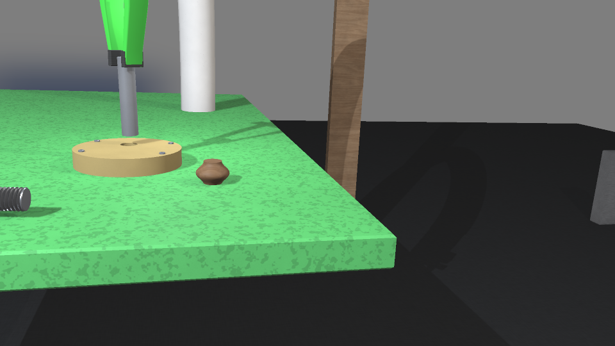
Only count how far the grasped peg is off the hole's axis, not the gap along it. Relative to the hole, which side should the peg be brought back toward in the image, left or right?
Left
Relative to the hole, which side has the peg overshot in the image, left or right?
Right
